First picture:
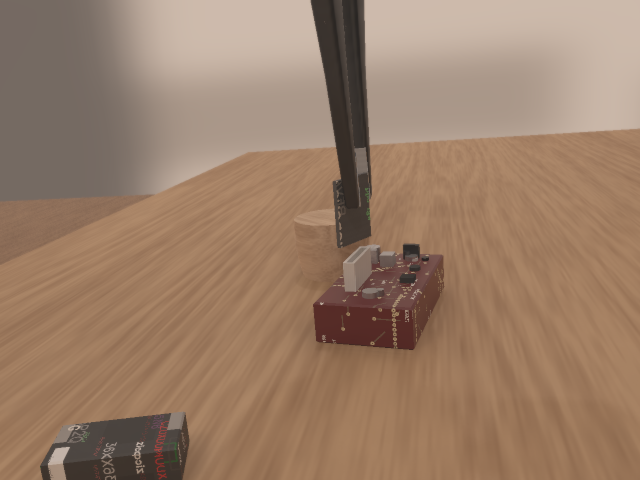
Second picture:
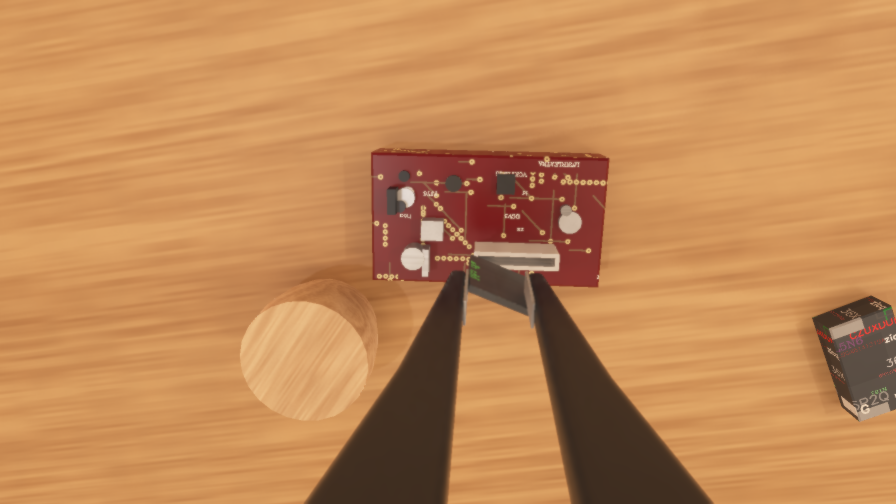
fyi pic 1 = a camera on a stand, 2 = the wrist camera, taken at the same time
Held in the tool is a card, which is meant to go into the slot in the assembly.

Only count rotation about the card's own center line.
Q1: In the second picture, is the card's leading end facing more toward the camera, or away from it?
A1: Away

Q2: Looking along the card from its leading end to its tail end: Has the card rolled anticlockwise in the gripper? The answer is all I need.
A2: Yes

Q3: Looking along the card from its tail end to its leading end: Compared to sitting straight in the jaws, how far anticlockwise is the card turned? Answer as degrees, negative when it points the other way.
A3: -21

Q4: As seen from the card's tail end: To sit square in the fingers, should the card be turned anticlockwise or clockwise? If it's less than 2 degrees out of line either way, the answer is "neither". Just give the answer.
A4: Anticlockwise
